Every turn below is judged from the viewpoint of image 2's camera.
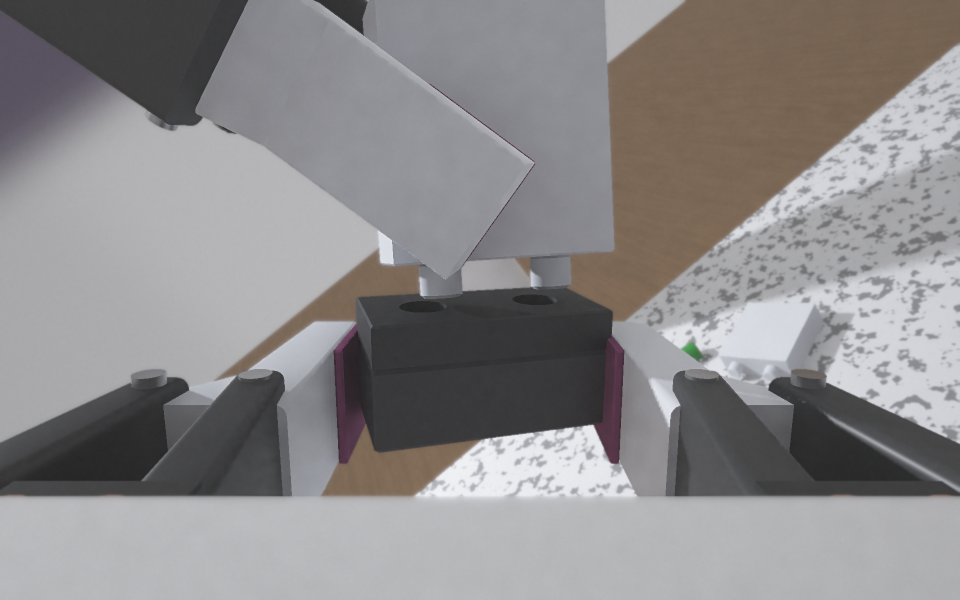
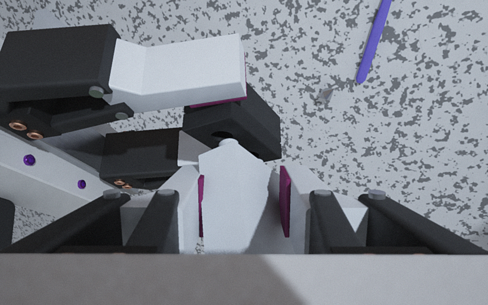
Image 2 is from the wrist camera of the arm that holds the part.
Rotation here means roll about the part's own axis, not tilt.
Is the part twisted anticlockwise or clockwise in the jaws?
Anticlockwise
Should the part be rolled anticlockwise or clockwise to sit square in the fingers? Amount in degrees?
Clockwise, 30°
